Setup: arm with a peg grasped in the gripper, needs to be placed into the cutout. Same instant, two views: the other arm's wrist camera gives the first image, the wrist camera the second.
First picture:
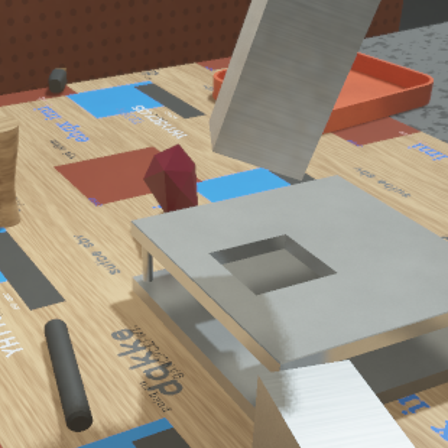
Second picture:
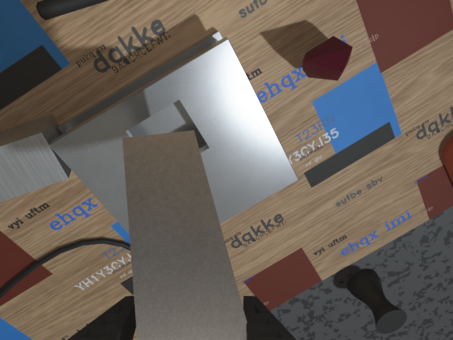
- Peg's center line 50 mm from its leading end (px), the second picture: x=175, y=243
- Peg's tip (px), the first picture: x=253, y=150
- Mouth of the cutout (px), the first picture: x=271, y=263
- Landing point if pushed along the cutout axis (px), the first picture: x=245, y=270
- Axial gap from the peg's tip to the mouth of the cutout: 50.0 mm
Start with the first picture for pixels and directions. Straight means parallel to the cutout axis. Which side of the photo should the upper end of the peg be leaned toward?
The left.
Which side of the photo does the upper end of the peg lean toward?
The right.
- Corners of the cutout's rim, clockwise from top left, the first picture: x=208, y=253, x=285, y=234, x=338, y=273, x=256, y=295
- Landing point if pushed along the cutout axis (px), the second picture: x=156, y=124
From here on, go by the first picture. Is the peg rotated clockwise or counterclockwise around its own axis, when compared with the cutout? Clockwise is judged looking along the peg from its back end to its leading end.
Clockwise
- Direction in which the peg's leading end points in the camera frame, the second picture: [-0.23, -0.71, 0.67]
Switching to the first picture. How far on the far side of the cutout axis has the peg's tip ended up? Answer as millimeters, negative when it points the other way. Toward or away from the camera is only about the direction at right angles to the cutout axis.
-7.7
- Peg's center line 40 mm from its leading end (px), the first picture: x=297, y=39
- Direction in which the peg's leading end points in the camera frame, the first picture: [-0.31, 0.77, 0.55]
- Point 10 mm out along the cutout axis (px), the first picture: x=273, y=240
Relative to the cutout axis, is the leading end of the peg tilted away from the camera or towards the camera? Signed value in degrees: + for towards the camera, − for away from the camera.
4
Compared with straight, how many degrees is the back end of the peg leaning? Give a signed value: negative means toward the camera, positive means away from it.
+4°
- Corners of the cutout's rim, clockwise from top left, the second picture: x=125, y=131, x=179, y=99, x=209, y=147, x=159, y=176
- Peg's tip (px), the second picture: x=161, y=159
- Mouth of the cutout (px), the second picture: x=169, y=139
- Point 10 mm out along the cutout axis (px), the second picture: x=170, y=146
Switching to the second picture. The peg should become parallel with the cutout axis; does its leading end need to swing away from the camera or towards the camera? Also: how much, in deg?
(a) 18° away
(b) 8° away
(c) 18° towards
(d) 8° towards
a
